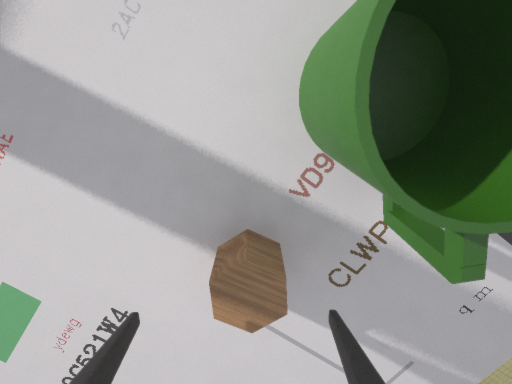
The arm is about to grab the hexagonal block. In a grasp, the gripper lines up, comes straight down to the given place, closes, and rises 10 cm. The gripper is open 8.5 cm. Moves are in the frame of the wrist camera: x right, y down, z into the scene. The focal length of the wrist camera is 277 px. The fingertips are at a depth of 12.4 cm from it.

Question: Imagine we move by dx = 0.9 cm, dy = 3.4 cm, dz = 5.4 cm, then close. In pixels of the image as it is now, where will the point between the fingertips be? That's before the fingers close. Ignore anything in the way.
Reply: [254, 331]

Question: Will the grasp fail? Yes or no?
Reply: Yes
